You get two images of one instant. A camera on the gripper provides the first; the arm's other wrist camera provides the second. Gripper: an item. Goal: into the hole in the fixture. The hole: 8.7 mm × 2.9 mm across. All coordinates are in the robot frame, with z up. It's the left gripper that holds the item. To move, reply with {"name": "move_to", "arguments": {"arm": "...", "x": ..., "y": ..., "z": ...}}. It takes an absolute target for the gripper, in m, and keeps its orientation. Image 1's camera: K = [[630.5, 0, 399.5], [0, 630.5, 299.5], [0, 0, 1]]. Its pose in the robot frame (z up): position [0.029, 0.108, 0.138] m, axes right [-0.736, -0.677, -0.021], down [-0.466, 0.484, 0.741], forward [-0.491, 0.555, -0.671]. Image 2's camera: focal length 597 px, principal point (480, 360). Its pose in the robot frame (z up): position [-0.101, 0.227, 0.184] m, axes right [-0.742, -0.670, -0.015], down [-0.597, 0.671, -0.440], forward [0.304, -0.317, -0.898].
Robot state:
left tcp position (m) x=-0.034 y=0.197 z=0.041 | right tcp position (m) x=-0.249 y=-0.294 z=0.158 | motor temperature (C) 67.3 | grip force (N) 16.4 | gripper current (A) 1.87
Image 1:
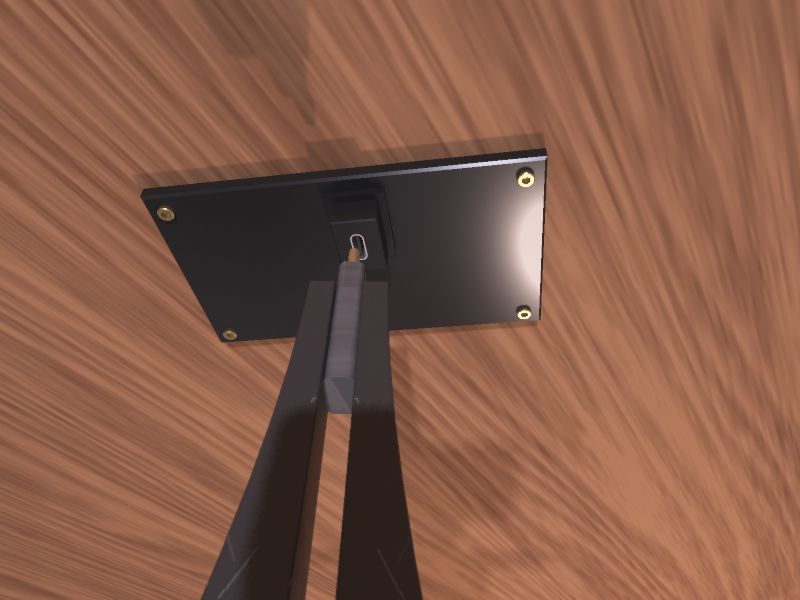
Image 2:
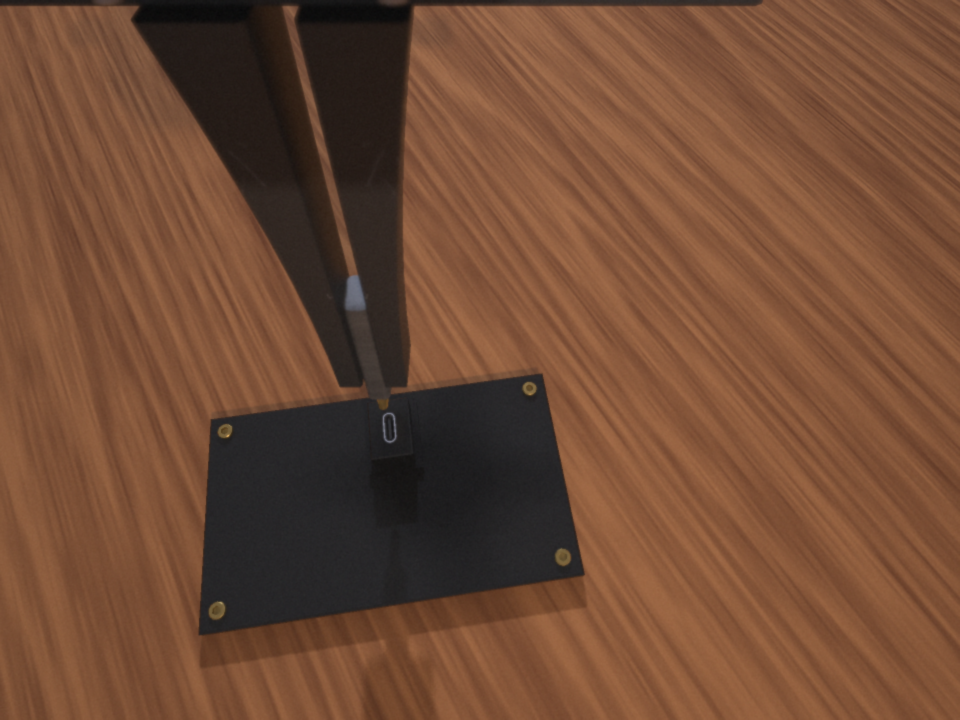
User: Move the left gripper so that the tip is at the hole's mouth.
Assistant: {"name": "move_to", "arguments": {"arm": "left", "x": -0.038, "y": 0.201, "z": 0.030}}
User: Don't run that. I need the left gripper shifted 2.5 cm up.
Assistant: {"name": "move_to", "arguments": {"arm": "left", "x": -0.034, "y": 0.197, "z": 0.066}}
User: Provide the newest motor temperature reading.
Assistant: 67.3 C
